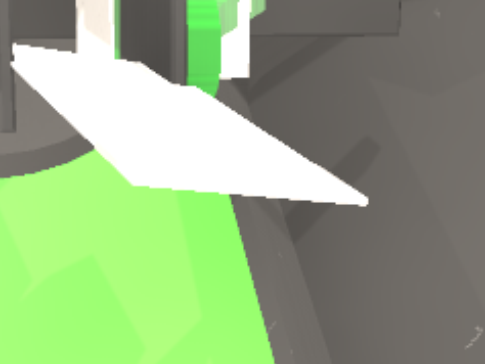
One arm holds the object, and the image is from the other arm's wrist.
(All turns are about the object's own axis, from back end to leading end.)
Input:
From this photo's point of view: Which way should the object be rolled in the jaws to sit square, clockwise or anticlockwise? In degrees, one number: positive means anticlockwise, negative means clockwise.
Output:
10
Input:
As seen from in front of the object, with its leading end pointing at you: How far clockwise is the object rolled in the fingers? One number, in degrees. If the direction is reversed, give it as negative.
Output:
10
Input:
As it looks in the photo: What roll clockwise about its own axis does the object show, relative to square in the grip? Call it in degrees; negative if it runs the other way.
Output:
10
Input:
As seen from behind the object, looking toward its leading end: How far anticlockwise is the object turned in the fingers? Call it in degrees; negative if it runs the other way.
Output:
10
